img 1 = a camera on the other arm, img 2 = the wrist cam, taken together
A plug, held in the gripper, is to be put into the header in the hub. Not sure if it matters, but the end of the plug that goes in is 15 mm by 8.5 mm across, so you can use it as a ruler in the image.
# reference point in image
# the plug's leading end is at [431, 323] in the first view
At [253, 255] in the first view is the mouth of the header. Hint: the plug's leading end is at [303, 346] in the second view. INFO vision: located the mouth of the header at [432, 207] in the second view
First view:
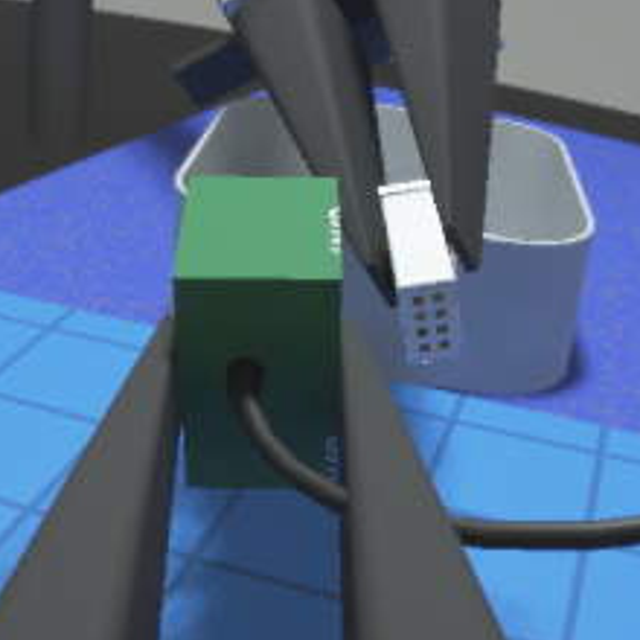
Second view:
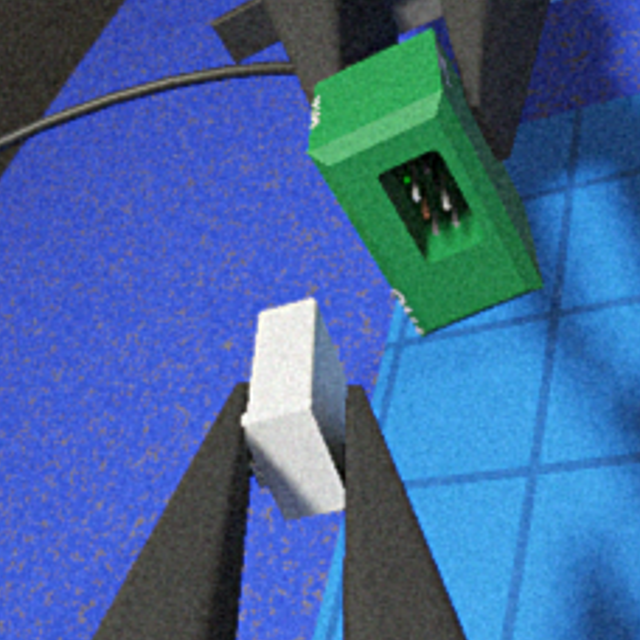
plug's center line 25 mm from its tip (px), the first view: [411, 231]
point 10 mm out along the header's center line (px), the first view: [255, 219]
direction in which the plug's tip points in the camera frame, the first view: [0.04, 0.62, -0.78]
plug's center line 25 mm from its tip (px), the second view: [296, 457]
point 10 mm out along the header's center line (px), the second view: [436, 246]
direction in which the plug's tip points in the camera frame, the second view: [0.02, -0.61, 0.79]
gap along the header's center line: 1 mm
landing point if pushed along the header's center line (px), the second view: [304, 344]
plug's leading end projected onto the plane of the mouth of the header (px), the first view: [431, 325]
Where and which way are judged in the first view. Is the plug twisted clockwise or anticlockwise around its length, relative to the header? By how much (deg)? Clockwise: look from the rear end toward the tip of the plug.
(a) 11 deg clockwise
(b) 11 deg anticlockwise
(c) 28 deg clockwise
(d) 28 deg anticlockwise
a
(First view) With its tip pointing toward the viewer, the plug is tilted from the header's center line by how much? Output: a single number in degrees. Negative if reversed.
-2
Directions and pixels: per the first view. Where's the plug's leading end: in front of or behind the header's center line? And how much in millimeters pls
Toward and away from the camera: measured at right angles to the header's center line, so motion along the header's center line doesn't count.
behind, 14 mm
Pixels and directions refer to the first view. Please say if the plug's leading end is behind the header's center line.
yes
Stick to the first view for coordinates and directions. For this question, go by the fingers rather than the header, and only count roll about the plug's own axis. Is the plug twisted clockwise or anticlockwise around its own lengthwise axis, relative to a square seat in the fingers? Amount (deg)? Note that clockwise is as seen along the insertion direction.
anticlockwise, 19 deg
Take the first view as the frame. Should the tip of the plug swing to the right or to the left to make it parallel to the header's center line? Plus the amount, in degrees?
left, 2 deg
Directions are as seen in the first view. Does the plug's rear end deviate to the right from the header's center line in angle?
no
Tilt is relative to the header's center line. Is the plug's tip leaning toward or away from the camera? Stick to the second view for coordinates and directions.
It's leaning away from the camera.
